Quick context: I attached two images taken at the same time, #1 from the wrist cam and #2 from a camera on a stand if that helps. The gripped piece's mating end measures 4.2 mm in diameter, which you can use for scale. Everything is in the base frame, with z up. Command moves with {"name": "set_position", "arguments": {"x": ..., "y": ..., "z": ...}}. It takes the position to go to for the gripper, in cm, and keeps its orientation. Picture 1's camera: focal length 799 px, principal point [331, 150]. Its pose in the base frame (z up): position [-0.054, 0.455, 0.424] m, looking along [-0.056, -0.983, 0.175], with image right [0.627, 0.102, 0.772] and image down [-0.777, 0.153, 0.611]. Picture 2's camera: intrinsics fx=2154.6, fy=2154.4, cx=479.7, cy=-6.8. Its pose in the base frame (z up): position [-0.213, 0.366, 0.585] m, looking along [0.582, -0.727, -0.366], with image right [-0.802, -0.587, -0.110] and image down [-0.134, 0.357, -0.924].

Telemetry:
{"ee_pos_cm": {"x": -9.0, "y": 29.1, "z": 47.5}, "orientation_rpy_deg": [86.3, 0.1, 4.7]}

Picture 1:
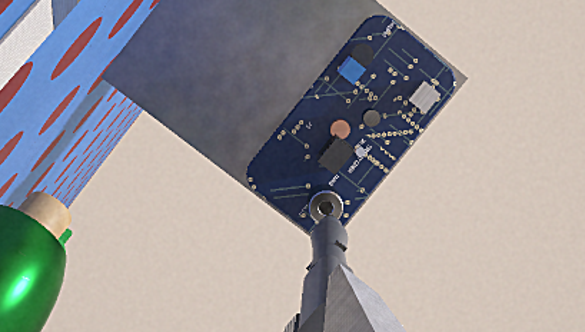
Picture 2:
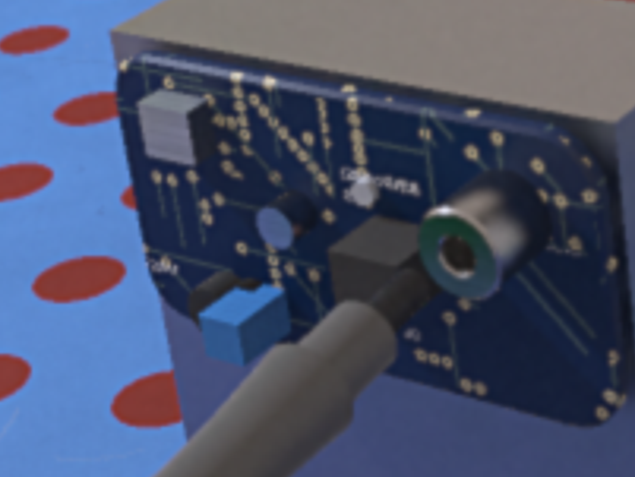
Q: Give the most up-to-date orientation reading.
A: [86.3, 0.1, 4.7]

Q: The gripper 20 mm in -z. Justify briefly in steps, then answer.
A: Now at {"x": -9.0, "y": 29.1, "z": 47.5}
Move by {"x": 0.0, "y": 0.0, "z": -2.0}
x: -9.0 + 0.0 = -9.0
y: 29.1 + 0.0 = 29.1
z: 47.5 - 2.0 = 45.5
So: {"name": "set_position", "arguments": {"x": -9.0, "y": 29.1, "z": 45.5}}

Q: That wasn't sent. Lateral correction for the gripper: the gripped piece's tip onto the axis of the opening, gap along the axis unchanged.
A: {"name": "set_position", "arguments": {"x": -8.9, "y": 29.1, "z": 47.4}}
